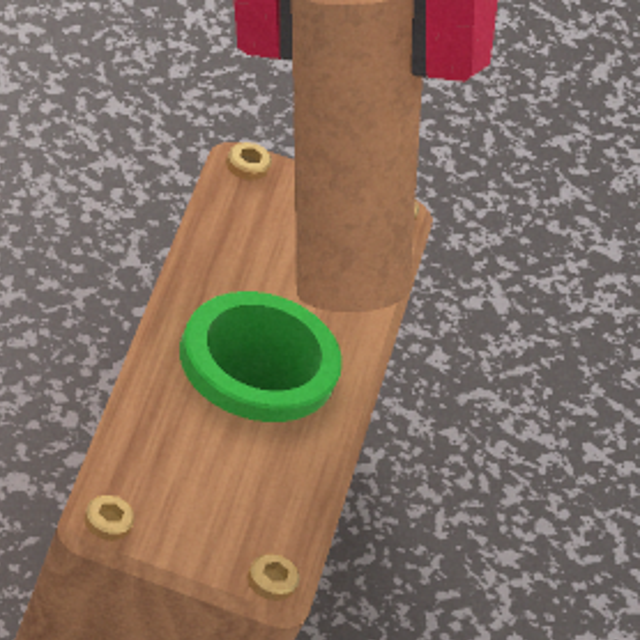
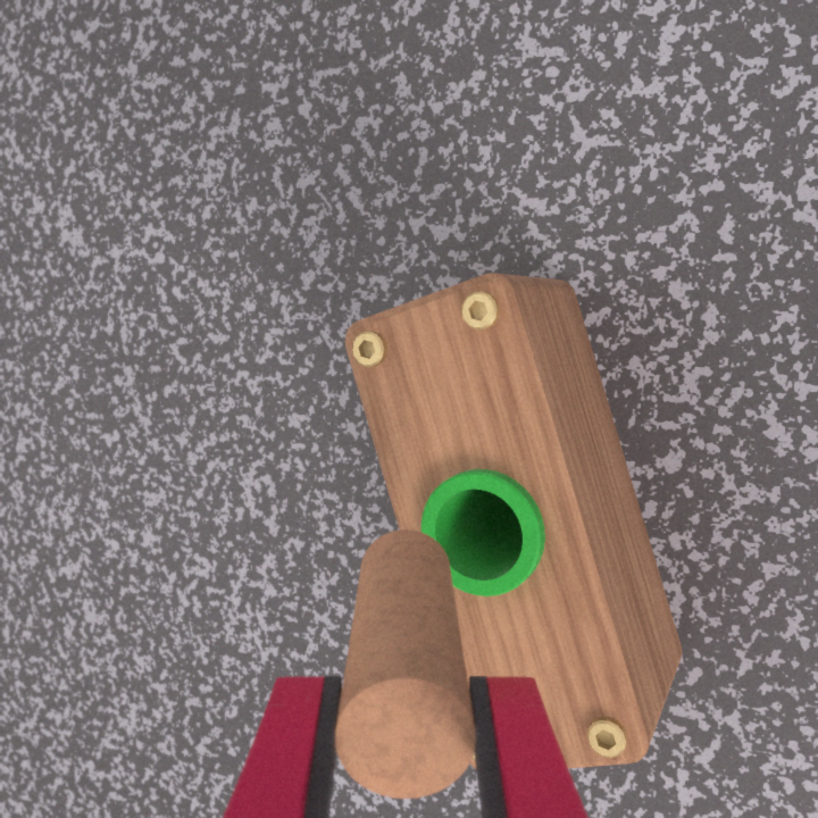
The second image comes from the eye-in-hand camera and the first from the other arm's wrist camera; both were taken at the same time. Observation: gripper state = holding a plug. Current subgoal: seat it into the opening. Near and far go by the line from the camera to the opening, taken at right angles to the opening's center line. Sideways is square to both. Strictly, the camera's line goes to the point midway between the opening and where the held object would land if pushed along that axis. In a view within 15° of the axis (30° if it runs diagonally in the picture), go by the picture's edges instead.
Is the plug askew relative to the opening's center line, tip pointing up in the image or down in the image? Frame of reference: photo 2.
up

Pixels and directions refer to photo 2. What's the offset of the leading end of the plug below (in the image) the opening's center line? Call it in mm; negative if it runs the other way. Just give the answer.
2.8

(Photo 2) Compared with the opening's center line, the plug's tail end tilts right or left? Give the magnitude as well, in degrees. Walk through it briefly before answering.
Tip at (405, 570)
30 mm back along its center line: (405, 691)
If it were straight, that would be at (297, 642)
The difference has a component of 96.8 px right
At about 7.71 px/mm, that's 96.8 / 7.71 = 12.6 mm
Its tail end leans asin(12.6 / 30) = 25° that way, so its tip points left
=> right, 25°
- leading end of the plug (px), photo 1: (353, 289)
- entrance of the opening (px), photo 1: (264, 347)
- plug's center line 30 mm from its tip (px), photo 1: (357, 55)
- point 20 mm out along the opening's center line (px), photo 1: (313, 238)
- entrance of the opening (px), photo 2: (477, 535)
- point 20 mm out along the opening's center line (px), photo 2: (427, 569)
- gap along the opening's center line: 13.6 mm
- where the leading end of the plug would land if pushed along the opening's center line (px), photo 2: (440, 547)
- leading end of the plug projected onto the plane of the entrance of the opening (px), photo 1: (318, 361)

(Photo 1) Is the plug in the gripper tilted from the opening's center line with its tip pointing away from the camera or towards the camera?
towards

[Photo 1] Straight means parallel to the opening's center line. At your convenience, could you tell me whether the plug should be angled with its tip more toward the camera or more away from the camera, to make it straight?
Away
